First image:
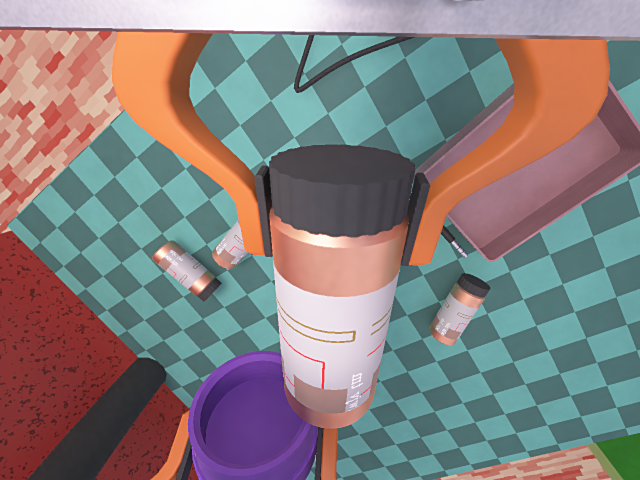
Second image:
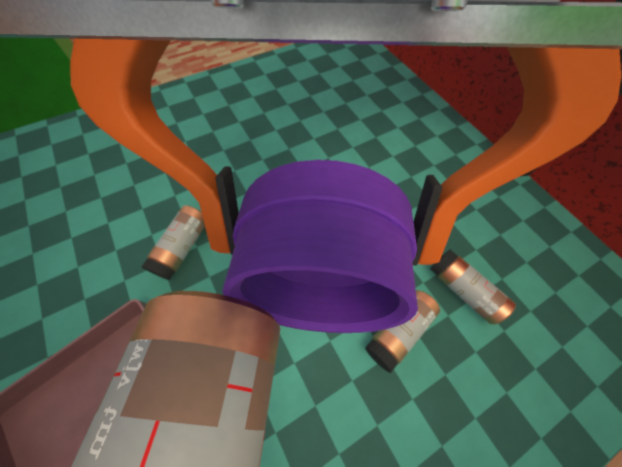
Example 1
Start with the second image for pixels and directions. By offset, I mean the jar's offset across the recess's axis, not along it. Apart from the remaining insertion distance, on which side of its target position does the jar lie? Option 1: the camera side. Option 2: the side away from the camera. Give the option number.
2
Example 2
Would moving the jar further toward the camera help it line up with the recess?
Yes
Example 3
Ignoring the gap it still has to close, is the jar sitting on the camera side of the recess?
No
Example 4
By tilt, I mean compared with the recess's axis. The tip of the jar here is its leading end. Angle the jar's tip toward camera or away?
toward
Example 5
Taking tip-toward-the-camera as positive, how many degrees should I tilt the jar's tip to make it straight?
2.4 degrees
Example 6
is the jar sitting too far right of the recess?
no
